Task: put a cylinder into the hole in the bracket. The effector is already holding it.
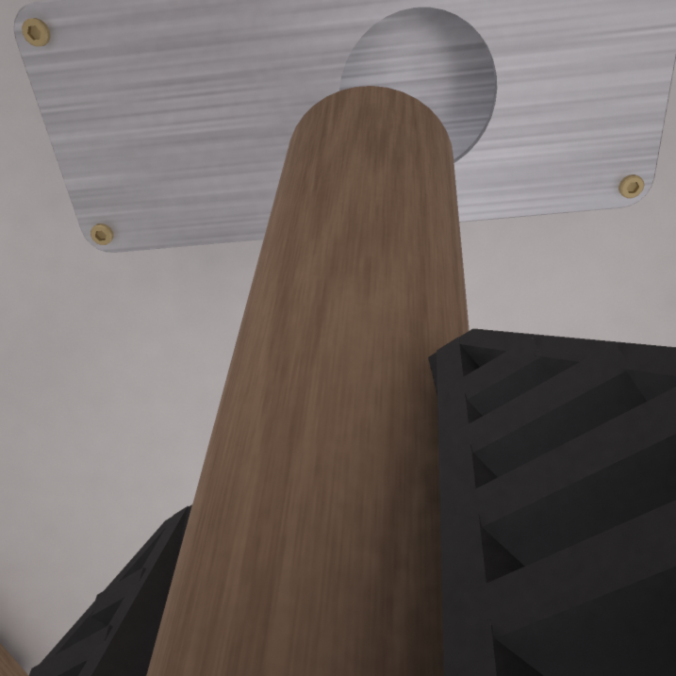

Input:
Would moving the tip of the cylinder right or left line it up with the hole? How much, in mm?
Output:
11 mm right

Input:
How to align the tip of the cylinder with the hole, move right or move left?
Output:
right

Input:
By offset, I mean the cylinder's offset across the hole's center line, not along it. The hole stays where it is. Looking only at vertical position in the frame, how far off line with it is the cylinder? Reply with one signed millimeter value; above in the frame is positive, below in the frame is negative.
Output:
-6 mm

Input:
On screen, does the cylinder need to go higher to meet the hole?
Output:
Yes

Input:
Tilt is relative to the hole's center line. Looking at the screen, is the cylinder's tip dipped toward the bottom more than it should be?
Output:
No

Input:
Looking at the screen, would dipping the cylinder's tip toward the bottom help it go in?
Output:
Yes

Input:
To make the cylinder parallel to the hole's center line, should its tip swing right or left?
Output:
left

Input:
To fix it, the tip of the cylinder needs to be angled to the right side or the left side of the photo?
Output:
It needs to be angled to the left side.
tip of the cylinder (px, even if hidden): (369,161)
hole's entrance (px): (417,96)
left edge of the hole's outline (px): (339,96)
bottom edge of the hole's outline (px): (412,175)
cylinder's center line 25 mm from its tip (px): (362,250)
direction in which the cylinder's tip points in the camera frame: [0.08, -0.74, 0.67]
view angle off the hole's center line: 11 degrees
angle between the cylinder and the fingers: 14 degrees
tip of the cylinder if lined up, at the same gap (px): (434,127)
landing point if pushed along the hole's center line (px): (366,125)
